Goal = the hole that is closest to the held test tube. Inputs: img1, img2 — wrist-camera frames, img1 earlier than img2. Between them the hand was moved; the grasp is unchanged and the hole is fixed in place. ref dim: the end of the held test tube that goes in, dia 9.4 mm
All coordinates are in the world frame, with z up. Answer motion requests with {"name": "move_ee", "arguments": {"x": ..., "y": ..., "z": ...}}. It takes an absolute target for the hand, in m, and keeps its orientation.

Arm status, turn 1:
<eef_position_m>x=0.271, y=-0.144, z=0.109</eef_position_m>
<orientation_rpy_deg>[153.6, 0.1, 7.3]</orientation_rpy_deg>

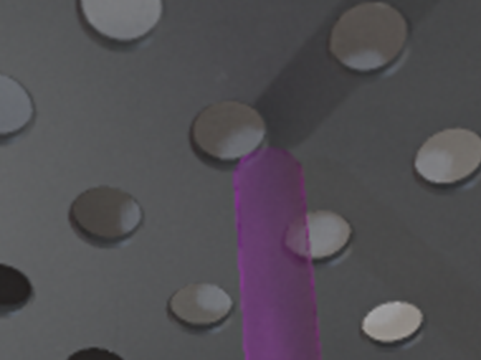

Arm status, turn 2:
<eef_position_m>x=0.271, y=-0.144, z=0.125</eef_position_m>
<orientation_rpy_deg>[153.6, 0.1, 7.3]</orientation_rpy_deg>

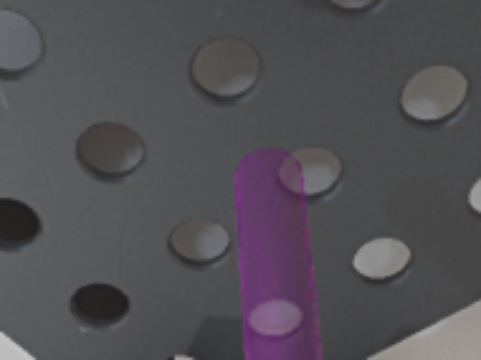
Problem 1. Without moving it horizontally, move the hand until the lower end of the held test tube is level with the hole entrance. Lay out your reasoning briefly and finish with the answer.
Now at x=0.271, y=-0.144, z=0.125
Move by x=0.000, y=0.000, z=-0.022
x: 0.271 + 0.000 = 0.271
y: -0.144 + 0.000 = -0.144
z: 0.125 - 0.022 = 0.103
Final answer: {"name": "move_ee", "arguments": {"x": 0.271, "y": -0.144, "z": 0.103}}
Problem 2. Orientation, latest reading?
[153.6, 0.1, 7.3]
